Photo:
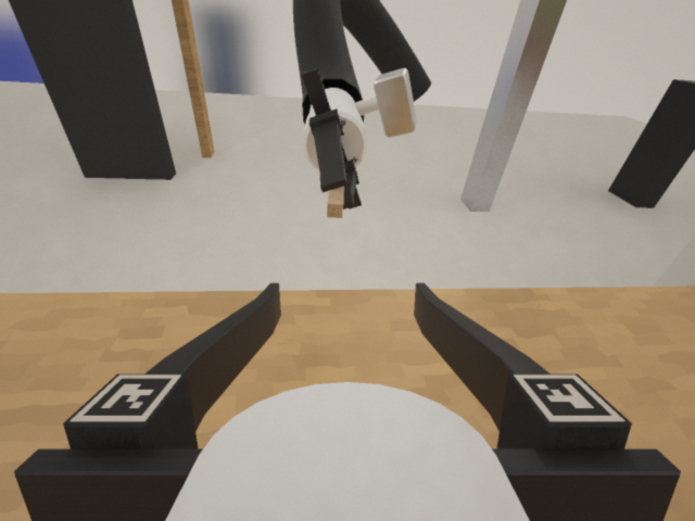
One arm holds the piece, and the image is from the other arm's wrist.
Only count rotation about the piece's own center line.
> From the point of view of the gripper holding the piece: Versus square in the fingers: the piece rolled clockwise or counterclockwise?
counterclockwise
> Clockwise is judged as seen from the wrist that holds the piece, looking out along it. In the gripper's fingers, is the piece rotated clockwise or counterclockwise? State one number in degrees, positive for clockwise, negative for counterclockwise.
-21
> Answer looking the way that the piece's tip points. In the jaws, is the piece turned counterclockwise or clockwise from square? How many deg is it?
counterclockwise, 21 degrees
